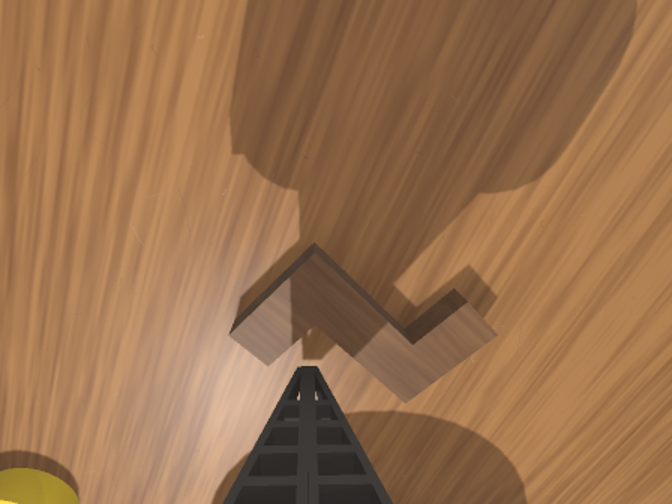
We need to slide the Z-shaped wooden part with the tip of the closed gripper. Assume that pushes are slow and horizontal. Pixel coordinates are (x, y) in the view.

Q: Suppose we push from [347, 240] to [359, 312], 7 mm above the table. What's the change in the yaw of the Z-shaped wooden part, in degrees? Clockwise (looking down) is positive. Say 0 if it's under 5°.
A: -17
